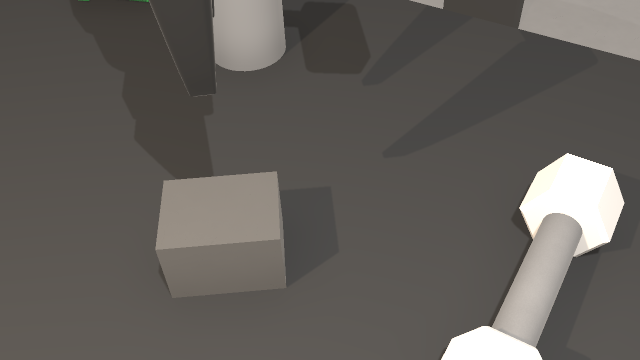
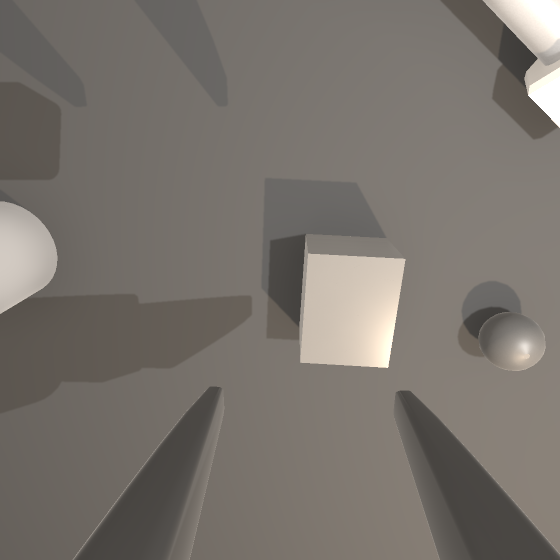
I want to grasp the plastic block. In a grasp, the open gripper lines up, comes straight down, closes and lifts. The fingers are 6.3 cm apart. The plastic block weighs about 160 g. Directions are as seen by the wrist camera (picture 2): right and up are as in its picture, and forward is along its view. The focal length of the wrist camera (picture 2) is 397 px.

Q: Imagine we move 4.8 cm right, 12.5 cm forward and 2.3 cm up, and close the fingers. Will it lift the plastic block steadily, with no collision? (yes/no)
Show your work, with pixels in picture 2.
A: Open fingertips: (319, 310) and (411, 311)
Their height above the table: 1.1 cm
Way in: a finger hits the plastic block at (316, 341).
Answer: no
